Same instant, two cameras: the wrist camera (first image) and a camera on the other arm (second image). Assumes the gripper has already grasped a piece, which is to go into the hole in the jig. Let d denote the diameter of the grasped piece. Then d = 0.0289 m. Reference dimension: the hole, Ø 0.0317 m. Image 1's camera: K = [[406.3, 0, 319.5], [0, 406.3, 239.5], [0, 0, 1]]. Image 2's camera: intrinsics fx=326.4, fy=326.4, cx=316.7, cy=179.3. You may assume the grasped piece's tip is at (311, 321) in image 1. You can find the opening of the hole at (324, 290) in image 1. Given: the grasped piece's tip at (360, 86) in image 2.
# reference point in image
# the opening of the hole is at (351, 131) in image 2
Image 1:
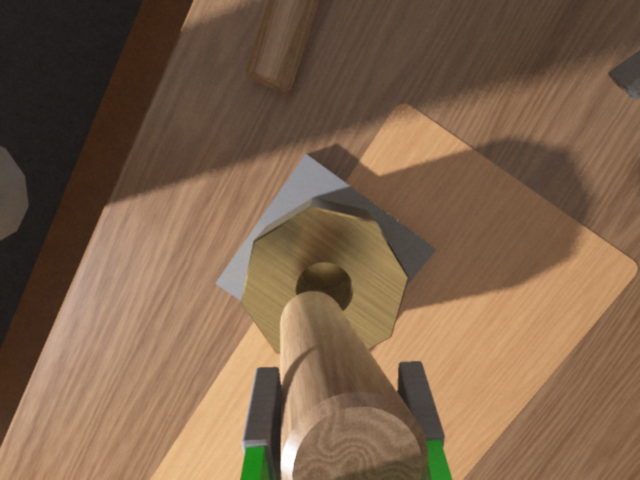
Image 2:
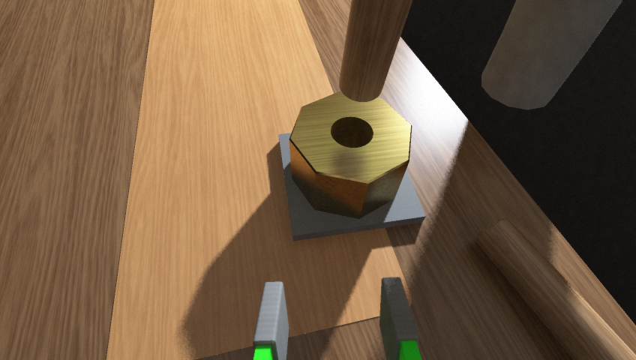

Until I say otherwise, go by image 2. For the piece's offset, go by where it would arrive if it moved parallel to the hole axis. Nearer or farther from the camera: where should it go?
nearer
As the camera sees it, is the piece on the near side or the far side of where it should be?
the far side
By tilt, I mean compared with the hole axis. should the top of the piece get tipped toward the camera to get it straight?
no
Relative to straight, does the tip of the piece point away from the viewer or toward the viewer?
away
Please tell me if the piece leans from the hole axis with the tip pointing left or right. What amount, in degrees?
left, 3°
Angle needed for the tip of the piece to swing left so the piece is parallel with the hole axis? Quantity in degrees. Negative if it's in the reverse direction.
-3
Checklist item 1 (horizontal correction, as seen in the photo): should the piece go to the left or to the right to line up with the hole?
Left
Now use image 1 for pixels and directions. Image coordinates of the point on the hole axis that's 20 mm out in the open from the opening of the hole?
(324, 303)
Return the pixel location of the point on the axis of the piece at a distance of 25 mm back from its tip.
(316, 337)
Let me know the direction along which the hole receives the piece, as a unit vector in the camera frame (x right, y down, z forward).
[0.01, -0.20, 0.98]
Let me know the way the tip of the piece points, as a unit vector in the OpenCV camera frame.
[-0.10, -0.05, 0.99]
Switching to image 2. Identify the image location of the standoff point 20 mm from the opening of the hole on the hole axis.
(355, 111)
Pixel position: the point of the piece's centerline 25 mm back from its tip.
(367, 57)
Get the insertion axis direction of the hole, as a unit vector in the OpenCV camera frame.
[-0.02, 0.58, 0.81]
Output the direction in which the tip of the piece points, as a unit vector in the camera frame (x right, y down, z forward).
[-0.05, 0.43, 0.90]
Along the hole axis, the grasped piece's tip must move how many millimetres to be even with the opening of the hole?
36.2 mm
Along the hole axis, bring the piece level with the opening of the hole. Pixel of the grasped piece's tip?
(354, 125)
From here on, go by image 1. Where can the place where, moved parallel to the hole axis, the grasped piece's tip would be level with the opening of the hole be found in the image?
(314, 295)
